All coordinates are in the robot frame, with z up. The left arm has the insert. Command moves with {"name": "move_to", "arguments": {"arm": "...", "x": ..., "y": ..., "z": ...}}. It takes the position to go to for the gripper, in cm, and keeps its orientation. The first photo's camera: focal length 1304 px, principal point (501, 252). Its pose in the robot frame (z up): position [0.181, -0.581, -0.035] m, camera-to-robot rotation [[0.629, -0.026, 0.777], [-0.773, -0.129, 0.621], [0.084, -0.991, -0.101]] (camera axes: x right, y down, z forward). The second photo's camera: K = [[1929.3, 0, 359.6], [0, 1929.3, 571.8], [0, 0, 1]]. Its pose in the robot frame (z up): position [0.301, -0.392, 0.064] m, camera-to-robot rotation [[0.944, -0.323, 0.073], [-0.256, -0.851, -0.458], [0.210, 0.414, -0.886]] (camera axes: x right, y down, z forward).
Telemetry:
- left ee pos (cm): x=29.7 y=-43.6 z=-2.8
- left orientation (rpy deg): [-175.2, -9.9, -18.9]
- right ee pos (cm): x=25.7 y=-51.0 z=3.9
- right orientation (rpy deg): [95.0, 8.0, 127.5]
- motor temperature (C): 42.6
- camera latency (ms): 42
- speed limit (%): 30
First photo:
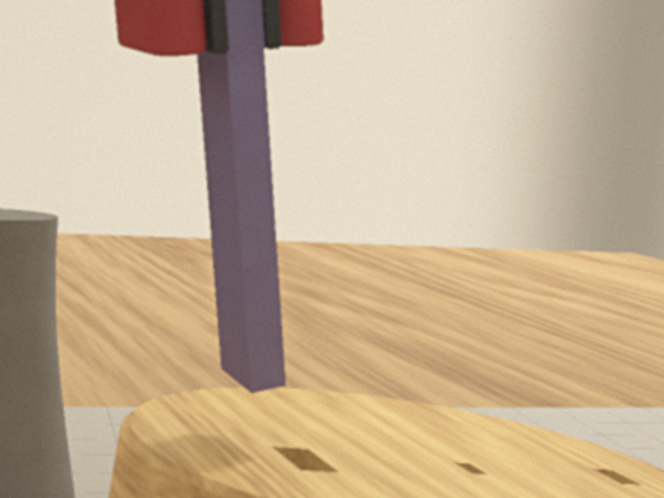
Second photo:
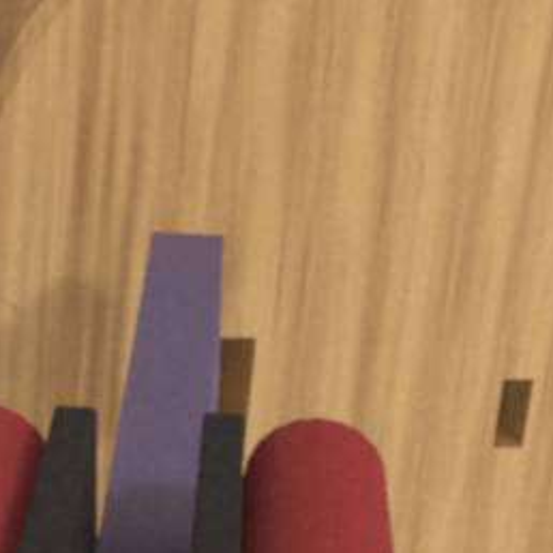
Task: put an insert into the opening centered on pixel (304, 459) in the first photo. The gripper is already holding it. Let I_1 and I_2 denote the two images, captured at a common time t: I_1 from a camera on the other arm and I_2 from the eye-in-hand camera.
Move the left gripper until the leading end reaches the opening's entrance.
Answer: {"name": "move_to", "arguments": {"arm": "left", "x": 29.7, "y": -44.8, "z": -3.7}}

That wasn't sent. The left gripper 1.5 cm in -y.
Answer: {"name": "move_to", "arguments": {"arm": "left", "x": 29.7, "y": -45.1, "z": -2.8}}
